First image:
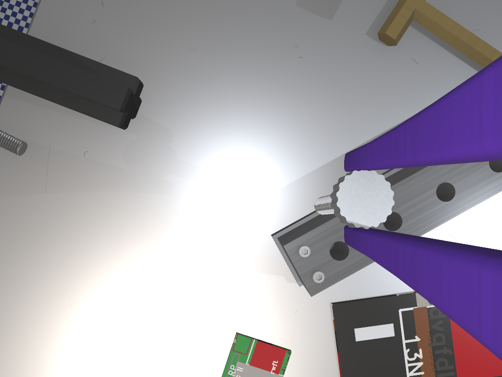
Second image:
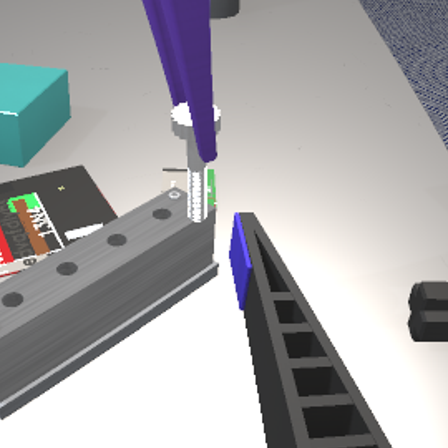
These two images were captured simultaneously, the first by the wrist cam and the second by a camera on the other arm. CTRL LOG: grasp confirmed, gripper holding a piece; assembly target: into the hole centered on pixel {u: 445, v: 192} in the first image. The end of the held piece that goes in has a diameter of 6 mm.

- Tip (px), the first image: (322, 205)
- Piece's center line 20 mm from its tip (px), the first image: (341, 202)
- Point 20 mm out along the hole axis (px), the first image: (476, 192)
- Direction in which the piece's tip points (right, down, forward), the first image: [-0.10, 0.07, 0.99]
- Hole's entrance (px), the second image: (67, 268)
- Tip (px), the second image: (197, 216)
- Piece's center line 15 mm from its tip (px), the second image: (197, 180)
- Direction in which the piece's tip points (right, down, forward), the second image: [0.07, 0.78, 0.63]
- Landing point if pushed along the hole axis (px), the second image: (196, 236)
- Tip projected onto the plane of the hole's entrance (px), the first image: (318, 204)
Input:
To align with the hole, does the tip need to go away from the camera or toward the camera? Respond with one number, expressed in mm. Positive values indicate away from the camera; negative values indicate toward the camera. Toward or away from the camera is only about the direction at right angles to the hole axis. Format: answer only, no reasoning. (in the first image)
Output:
44.2
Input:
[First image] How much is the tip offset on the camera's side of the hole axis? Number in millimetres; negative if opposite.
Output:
44.2
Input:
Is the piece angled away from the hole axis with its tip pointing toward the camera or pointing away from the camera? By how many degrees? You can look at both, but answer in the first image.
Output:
Toward, 4°
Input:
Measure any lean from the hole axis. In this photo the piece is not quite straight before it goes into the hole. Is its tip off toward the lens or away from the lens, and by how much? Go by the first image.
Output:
Toward the lens, 4°
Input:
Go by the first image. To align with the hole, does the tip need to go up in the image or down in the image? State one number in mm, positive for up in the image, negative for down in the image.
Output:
7.4
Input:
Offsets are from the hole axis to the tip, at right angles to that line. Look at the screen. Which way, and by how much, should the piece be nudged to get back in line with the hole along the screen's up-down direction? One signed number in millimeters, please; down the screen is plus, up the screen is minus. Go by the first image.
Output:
-7.4 mm
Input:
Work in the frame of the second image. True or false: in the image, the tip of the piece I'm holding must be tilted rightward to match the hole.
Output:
False
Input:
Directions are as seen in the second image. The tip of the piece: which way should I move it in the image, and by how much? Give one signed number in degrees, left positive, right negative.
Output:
3°
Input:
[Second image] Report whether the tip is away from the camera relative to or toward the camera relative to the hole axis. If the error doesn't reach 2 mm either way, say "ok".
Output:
Away
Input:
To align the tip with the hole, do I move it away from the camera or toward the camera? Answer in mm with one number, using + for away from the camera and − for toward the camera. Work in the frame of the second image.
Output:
-14.8
